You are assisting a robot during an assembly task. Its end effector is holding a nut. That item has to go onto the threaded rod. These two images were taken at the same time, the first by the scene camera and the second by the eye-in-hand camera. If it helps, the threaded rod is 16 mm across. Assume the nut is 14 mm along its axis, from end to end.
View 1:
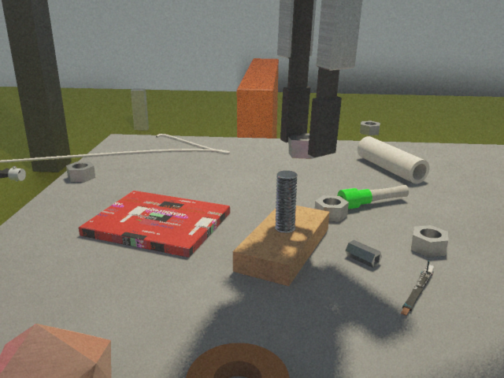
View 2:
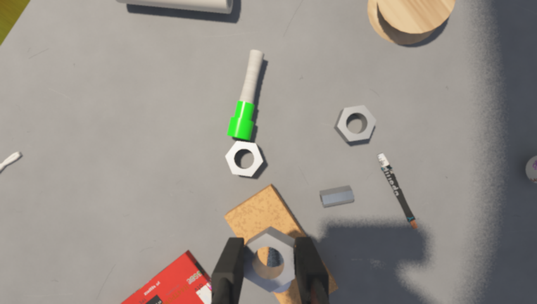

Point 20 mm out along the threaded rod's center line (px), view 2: (277, 299)
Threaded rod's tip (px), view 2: (278, 280)
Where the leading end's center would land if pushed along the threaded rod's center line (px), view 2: (272, 245)

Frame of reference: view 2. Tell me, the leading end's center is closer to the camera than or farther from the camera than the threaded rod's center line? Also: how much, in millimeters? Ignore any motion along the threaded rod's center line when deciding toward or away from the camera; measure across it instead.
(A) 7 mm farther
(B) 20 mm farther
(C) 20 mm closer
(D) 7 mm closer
C

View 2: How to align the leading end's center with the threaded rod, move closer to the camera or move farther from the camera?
Farther
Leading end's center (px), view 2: (272, 252)
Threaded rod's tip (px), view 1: (287, 173)
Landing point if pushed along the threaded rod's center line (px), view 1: (306, 167)
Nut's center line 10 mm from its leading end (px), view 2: (269, 260)
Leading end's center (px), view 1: (307, 154)
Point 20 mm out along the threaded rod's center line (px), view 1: (287, 148)
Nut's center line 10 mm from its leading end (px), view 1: (306, 141)
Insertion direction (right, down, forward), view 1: [-0.01, 0.92, 0.39]

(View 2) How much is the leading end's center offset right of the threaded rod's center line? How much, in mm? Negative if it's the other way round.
-4
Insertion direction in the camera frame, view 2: [0.05, -0.01, 1.00]

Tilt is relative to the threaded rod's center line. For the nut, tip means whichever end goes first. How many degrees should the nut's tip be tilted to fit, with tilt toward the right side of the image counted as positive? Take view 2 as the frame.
-7°

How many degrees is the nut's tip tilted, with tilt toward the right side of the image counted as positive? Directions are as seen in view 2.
7°
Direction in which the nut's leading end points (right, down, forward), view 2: [0.17, -0.01, 0.99]
